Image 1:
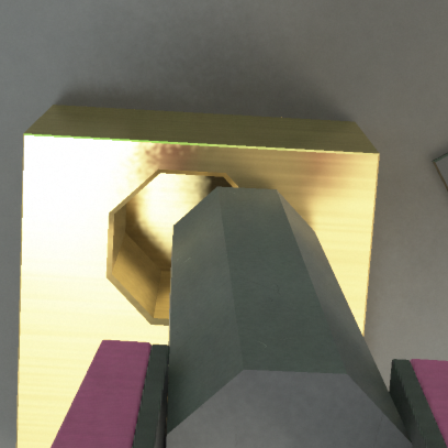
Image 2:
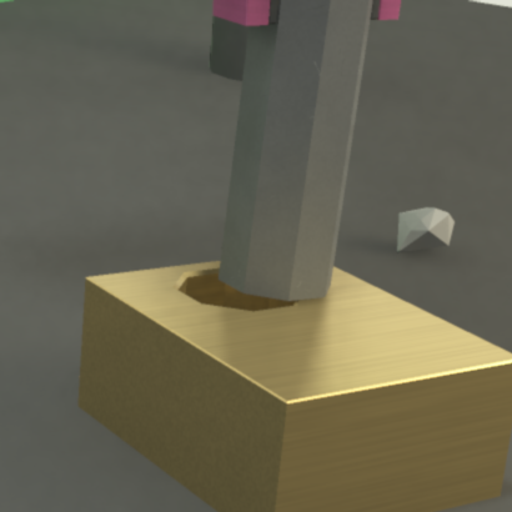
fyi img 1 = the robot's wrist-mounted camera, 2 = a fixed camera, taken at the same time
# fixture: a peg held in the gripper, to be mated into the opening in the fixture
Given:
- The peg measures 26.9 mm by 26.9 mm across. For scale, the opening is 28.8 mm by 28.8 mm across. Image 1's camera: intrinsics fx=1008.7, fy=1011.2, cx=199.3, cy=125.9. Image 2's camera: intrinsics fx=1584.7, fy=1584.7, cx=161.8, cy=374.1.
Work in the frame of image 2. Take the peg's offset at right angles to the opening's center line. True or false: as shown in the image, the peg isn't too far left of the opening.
True
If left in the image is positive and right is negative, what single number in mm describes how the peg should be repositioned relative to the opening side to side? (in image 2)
+8.7 mm
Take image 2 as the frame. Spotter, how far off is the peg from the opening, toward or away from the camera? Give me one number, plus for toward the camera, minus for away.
-5.8 mm
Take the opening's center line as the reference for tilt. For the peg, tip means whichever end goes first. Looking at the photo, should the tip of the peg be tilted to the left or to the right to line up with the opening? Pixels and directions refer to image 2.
To the right.
